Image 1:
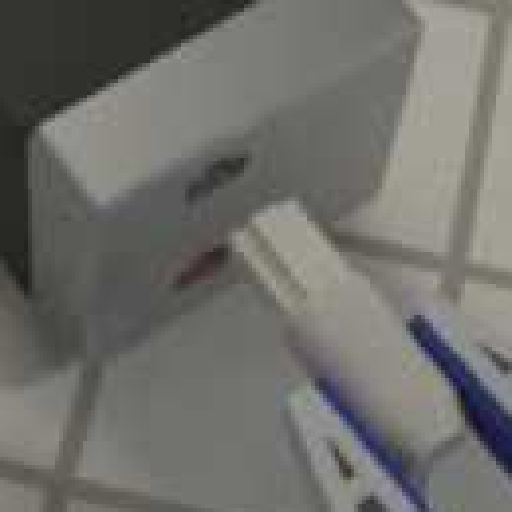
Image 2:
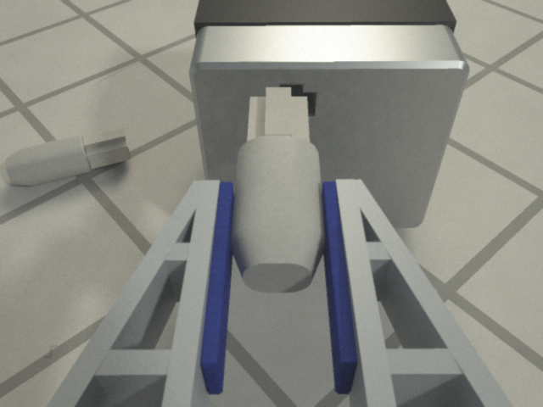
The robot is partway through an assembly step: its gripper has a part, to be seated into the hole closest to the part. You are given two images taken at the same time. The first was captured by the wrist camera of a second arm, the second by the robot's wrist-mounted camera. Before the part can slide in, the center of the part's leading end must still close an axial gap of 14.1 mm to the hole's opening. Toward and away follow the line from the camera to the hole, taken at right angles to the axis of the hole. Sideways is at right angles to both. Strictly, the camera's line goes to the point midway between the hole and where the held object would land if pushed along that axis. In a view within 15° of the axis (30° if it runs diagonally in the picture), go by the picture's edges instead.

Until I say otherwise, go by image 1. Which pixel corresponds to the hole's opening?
(216, 178)

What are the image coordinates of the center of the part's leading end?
(259, 227)

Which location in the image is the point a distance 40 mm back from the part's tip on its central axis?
(427, 442)

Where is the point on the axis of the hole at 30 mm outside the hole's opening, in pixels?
(333, 325)

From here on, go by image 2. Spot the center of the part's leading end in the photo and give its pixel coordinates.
(278, 108)

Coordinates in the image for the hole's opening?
(290, 104)

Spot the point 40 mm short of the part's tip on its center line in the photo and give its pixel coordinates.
(277, 267)

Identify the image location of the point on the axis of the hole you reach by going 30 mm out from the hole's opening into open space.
(293, 194)

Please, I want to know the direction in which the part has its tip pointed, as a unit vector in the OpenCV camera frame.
[0.01, -0.73, 0.68]

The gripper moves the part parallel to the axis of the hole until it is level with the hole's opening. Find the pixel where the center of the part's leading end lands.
(278, 71)

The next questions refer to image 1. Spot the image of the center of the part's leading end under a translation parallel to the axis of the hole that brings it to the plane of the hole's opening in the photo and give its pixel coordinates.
(204, 158)

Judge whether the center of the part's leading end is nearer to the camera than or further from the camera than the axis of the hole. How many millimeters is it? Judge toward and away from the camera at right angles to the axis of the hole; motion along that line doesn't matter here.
nearer, 10 mm

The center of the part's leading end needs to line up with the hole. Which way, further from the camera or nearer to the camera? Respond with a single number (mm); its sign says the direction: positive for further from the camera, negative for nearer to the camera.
10
